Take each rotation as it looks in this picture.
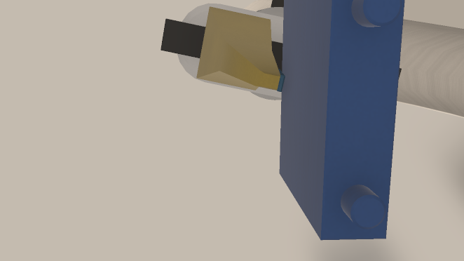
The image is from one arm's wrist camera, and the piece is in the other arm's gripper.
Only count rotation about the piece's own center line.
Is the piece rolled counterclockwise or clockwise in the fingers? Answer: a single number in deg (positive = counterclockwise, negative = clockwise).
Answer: 11
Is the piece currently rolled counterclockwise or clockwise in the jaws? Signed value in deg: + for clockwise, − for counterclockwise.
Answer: -11
